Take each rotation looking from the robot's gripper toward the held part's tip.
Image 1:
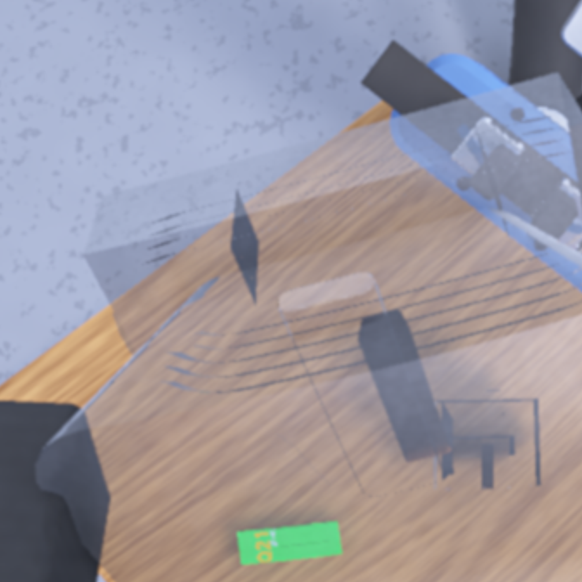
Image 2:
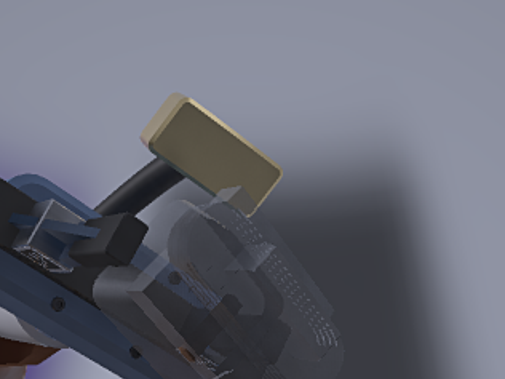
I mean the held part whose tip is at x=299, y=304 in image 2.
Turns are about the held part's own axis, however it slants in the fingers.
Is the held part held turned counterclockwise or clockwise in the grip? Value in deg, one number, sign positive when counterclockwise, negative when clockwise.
15
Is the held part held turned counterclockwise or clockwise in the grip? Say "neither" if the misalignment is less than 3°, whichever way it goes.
Counterclockwise
